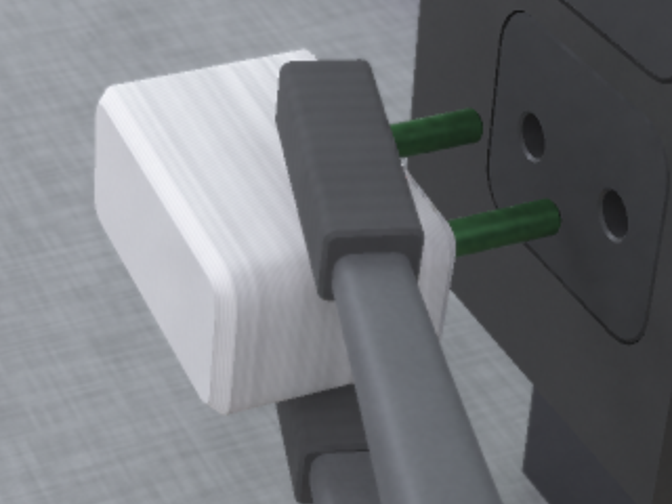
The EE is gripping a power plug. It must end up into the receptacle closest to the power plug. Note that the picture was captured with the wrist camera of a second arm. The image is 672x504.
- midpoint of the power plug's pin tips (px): x=514, y=168
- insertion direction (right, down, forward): [0.92, -0.20, 0.33]
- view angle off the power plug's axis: 62 degrees
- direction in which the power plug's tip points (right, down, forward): [0.92, -0.20, 0.33]
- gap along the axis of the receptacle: 7.3 mm
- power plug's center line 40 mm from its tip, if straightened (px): x=204, y=236
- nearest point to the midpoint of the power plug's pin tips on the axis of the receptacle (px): x=517, y=186
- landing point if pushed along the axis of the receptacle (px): x=567, y=157

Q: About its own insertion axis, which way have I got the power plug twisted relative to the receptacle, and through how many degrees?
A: Clockwise, through 5 degrees.
